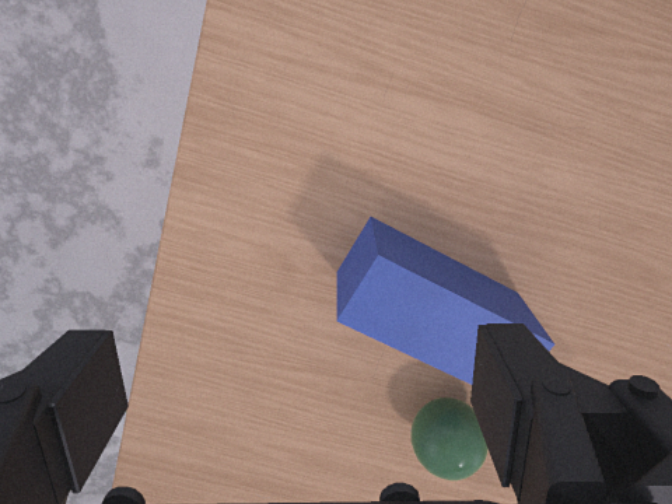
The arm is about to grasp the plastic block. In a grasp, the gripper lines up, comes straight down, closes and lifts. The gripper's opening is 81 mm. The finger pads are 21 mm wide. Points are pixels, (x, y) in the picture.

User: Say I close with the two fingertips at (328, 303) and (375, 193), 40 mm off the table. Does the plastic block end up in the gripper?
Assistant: No
